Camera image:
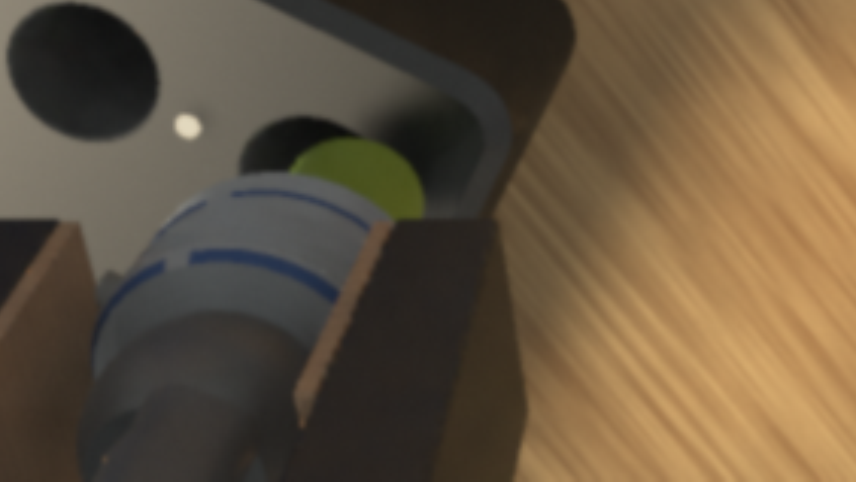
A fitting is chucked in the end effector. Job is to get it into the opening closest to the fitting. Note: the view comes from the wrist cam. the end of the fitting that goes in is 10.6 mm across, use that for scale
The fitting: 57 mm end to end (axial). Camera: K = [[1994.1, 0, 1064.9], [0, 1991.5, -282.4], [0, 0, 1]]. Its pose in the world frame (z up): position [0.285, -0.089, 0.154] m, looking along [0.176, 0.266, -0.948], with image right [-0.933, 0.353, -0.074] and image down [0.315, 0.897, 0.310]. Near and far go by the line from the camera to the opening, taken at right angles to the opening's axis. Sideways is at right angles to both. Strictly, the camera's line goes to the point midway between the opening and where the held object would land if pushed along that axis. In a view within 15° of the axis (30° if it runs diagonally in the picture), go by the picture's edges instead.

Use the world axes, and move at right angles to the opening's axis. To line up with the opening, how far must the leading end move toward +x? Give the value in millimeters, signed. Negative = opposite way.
4.8

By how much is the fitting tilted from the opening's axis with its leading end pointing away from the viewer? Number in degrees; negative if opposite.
3

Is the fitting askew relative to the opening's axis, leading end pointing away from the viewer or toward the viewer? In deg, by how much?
away, 3°

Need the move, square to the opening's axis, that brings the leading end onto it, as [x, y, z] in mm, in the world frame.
[4.8, -0.9, 0.0]

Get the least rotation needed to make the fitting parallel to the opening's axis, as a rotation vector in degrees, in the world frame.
[1, 4, 0]

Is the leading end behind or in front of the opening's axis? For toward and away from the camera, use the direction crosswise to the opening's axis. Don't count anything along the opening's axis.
in front

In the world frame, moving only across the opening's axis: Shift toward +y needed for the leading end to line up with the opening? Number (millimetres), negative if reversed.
-0.9
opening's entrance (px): (314, 184)
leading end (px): (357, 195)
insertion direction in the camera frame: [0.07, -0.31, 0.95]
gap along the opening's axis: 2.7 mm
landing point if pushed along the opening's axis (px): (371, 177)
